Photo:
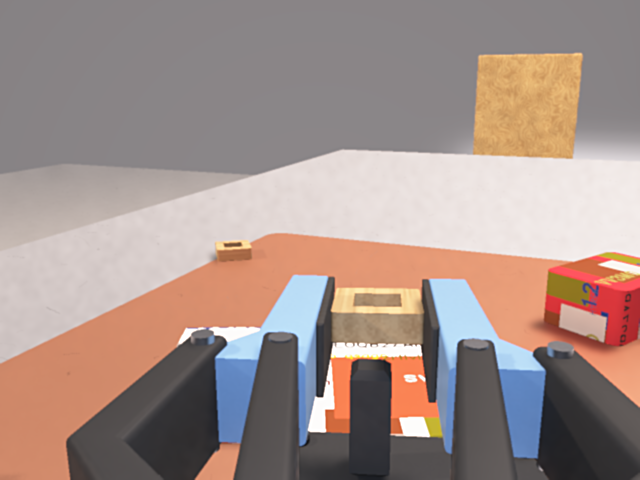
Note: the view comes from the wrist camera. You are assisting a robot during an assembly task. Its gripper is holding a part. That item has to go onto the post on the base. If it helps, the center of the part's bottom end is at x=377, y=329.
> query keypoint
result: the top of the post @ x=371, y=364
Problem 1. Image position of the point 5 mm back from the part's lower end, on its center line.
x=377, y=310

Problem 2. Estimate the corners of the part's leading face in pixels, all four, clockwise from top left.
x=337, y=315, x=418, y=316, x=423, y=345, x=330, y=343

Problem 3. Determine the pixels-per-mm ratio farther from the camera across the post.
1.7

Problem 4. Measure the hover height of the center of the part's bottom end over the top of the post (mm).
8.1 mm

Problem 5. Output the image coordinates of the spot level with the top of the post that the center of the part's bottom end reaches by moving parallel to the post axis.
x=376, y=357

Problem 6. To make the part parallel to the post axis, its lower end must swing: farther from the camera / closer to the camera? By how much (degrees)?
Farther, 3.4°

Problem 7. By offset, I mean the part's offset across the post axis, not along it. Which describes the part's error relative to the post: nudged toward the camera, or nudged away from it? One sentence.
It's nudged away from the camera.
